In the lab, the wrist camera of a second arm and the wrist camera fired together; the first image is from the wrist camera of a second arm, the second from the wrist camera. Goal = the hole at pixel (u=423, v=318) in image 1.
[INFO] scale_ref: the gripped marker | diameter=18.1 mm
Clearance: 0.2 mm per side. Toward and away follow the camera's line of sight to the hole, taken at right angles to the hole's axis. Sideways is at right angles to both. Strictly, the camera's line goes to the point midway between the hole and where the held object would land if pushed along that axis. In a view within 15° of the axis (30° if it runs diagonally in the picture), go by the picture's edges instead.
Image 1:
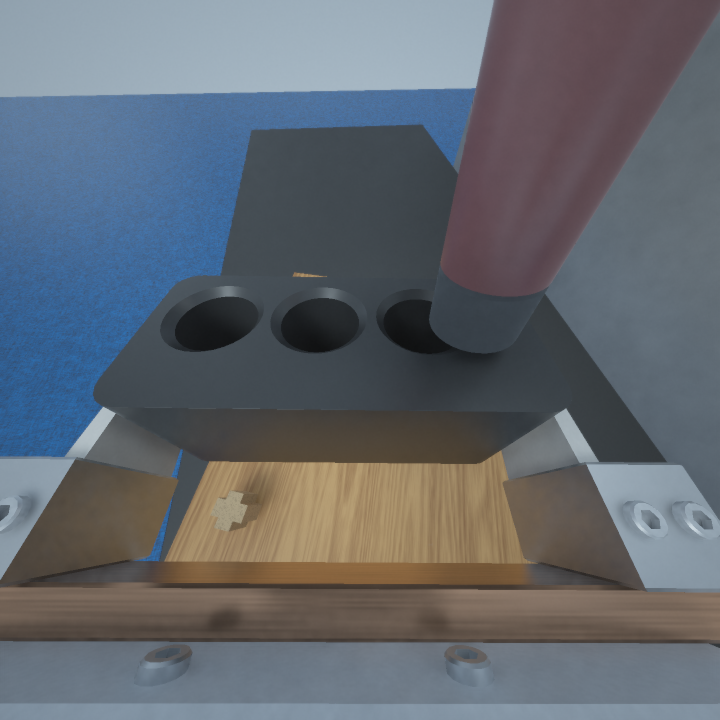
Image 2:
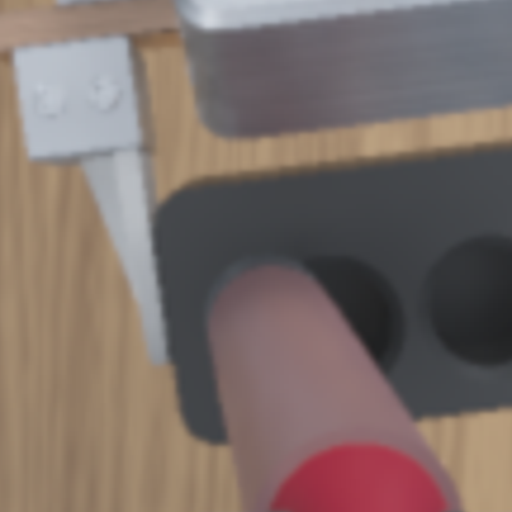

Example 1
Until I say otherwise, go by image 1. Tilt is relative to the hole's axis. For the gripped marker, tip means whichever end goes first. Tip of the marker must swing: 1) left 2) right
1

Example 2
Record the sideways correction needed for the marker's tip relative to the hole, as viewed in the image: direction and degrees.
Left, 5°
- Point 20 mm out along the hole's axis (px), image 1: (450, 228)
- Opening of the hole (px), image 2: (331, 328)
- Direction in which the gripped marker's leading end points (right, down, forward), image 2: [-0.13, -0.21, 0.97]
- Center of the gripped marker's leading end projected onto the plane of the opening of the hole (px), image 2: (266, 312)

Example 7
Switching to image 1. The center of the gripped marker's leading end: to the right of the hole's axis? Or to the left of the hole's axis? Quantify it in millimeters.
10.1 mm right
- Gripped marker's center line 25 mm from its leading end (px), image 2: (278, 343)
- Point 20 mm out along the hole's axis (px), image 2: (335, 348)
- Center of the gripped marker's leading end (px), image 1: (470, 325)
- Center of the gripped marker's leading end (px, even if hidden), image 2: (266, 313)
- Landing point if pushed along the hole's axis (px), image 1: (468, 329)

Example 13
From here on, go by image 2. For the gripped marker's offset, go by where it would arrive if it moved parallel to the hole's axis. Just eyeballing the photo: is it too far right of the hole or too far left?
It's too far left.

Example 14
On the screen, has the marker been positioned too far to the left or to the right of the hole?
It has been positioned too far to the left.
